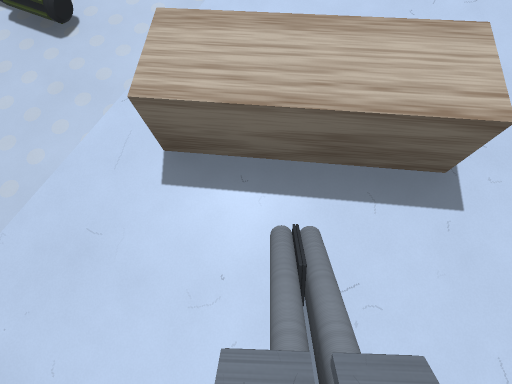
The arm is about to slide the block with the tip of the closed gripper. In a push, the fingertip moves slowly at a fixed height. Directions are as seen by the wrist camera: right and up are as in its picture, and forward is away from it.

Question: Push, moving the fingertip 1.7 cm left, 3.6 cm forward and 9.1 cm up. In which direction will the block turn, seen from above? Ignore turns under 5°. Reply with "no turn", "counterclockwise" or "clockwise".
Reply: clockwise

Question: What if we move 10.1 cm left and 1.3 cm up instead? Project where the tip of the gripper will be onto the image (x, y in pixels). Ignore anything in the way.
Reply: [65, 211]

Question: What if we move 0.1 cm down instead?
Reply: [294, 244]
